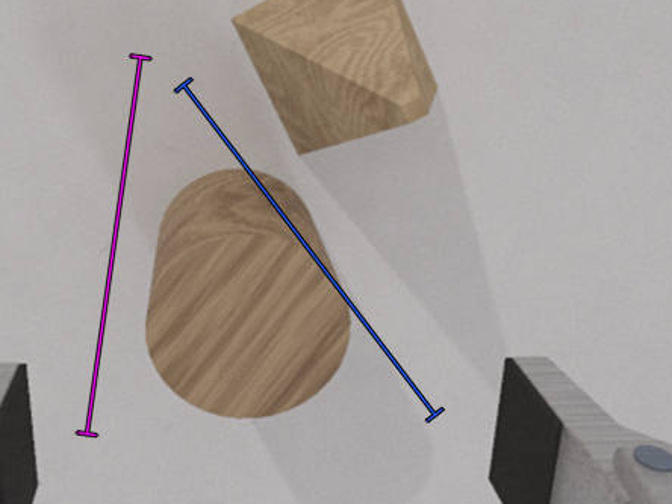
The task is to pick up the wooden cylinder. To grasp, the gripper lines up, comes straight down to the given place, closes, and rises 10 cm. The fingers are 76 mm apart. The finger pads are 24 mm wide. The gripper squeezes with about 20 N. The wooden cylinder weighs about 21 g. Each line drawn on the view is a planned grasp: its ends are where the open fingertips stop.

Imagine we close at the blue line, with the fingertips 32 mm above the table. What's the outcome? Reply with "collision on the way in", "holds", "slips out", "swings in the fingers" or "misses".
holds
